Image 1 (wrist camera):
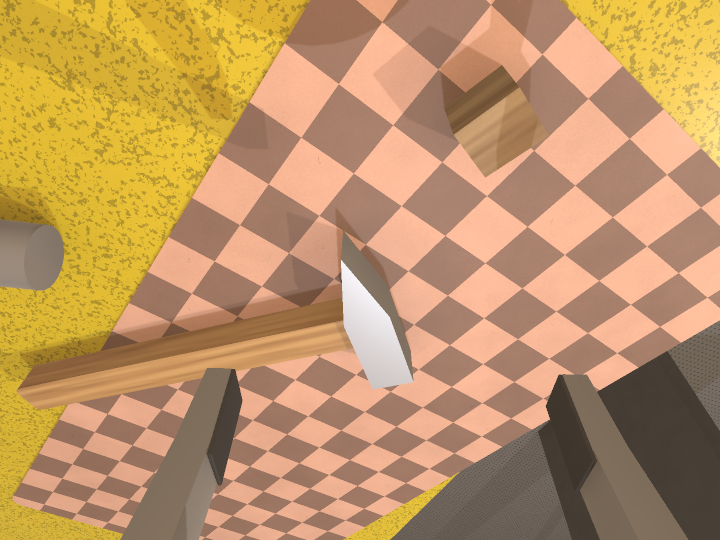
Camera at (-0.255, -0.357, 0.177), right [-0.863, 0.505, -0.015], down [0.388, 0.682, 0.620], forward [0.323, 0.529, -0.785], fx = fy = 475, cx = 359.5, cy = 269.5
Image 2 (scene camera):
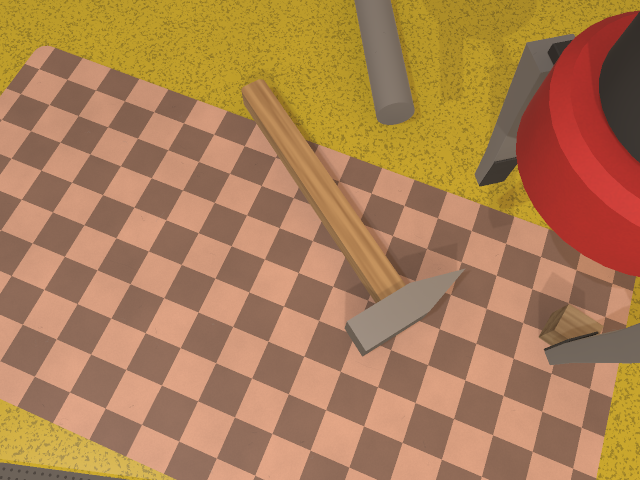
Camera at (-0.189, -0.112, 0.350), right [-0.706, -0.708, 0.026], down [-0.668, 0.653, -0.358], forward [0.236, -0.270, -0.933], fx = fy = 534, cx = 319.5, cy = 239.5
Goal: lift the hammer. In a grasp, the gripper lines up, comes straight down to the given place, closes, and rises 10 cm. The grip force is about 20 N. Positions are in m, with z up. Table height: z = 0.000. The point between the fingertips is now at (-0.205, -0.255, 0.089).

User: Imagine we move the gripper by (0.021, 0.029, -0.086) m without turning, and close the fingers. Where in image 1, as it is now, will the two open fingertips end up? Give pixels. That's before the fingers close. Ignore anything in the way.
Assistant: (281, 287) and (470, 290)

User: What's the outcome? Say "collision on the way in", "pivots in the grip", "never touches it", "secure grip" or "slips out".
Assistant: secure grip

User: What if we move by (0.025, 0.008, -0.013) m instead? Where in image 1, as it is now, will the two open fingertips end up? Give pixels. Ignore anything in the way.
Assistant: (206, 390) and (473, 394)

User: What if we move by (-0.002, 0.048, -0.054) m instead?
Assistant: (339, 343) and (549, 347)

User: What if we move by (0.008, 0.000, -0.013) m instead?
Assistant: (228, 358) and (514, 363)
